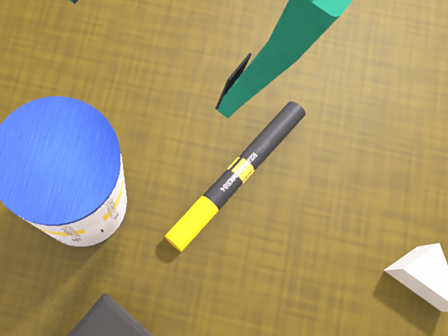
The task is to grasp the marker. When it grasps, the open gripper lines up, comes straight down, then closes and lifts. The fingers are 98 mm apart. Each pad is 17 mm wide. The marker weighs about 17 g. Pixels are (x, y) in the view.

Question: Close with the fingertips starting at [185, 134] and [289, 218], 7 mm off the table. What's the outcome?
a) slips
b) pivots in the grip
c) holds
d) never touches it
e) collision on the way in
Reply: c
